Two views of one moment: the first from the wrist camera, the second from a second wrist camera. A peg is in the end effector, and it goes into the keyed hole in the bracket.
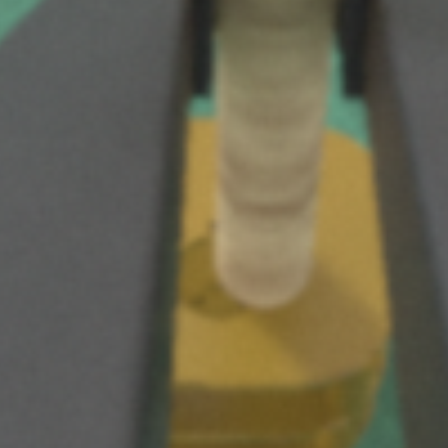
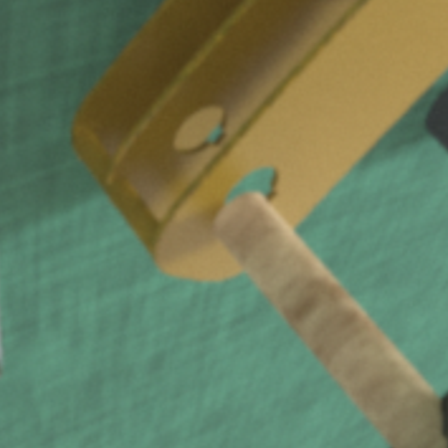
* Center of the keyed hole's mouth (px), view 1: (220, 276)
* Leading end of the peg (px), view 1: (264, 265)
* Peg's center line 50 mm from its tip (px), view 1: (274, 38)
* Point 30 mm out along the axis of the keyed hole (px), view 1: (225, 150)
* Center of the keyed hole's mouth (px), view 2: (251, 191)
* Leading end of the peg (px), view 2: (238, 215)
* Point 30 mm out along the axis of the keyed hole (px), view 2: (351, 309)
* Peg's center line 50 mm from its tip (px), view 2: (410, 415)
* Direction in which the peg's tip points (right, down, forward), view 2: [-0.63, -0.71, 0.30]
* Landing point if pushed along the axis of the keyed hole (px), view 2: (237, 213)
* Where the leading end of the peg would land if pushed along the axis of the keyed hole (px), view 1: (263, 266)
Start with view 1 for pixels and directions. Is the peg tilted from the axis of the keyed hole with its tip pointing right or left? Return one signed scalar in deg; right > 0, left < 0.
1
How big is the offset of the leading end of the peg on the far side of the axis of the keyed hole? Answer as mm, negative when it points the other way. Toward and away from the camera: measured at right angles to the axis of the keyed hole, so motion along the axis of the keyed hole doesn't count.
1.8
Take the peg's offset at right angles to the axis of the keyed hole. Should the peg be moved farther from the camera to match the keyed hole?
No
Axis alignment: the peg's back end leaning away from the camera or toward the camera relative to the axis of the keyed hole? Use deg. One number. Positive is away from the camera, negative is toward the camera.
-1
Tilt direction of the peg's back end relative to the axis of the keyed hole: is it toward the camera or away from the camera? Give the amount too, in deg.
Toward, 1°
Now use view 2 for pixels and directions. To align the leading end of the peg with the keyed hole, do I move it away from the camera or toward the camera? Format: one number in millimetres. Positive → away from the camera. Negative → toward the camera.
-3.1
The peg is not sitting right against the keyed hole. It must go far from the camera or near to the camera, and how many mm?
Near to the camera, by 3.1 mm.
